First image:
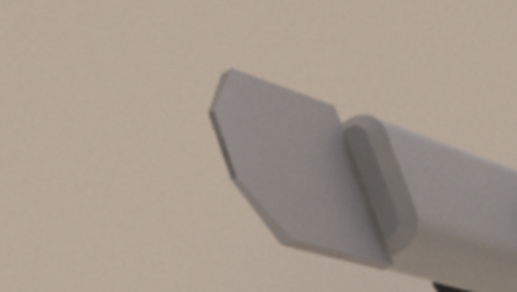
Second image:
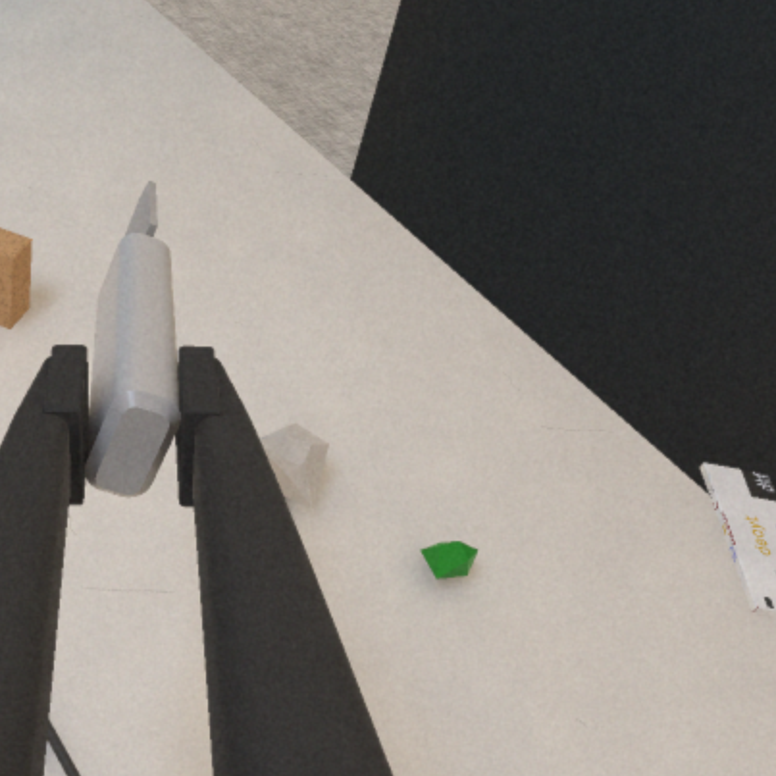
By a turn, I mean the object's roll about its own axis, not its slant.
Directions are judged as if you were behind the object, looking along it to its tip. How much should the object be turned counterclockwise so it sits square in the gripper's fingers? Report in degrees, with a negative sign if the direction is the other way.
19.7

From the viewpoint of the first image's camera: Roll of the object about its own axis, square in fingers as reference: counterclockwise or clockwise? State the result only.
counterclockwise

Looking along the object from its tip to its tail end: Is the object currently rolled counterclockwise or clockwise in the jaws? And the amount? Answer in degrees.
19.7° counterclockwise

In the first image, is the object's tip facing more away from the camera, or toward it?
toward

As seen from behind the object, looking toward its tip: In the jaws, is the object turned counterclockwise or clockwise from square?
clockwise
